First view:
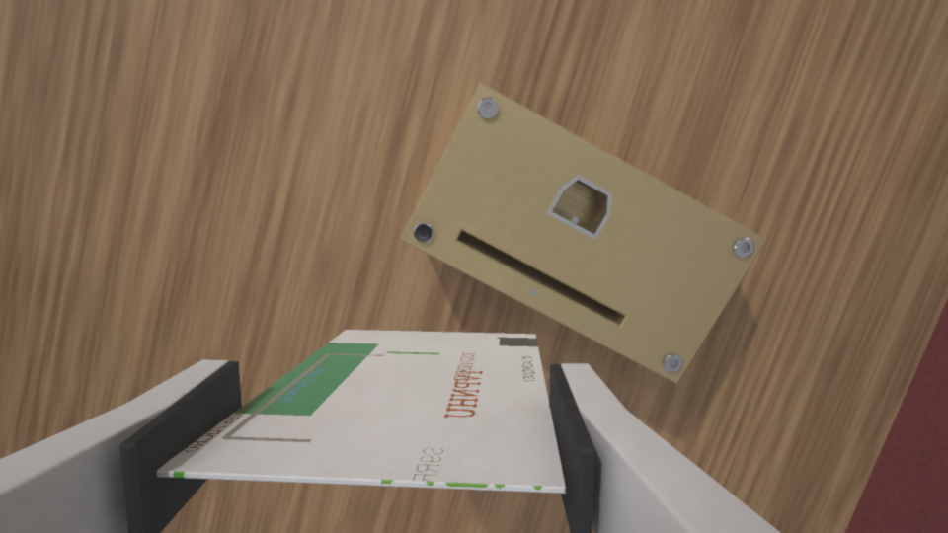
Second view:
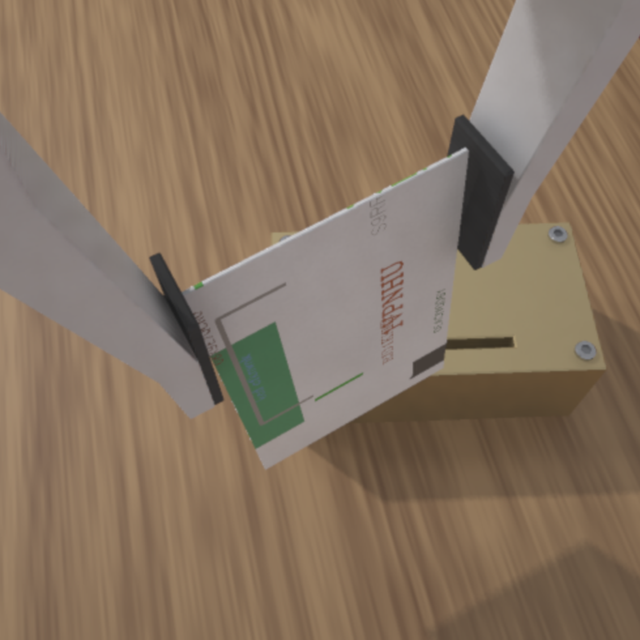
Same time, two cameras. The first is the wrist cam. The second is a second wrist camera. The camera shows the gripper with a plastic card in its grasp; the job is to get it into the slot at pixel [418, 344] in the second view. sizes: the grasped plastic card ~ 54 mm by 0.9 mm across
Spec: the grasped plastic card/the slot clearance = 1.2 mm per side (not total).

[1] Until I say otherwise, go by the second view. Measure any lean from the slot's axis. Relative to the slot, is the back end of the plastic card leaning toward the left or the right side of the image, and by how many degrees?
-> Toward the left side, 5 degrees
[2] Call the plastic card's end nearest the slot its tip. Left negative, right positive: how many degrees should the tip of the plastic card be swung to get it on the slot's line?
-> -5°
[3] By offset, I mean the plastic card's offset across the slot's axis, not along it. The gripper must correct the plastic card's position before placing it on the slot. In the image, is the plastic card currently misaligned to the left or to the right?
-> To the left
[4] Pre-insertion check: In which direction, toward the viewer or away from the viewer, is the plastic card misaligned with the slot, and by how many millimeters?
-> Toward the viewer, 30 mm
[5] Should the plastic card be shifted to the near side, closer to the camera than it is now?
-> No
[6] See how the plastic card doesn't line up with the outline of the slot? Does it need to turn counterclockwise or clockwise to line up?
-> clockwise
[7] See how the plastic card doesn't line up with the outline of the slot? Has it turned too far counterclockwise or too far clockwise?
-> counterclockwise
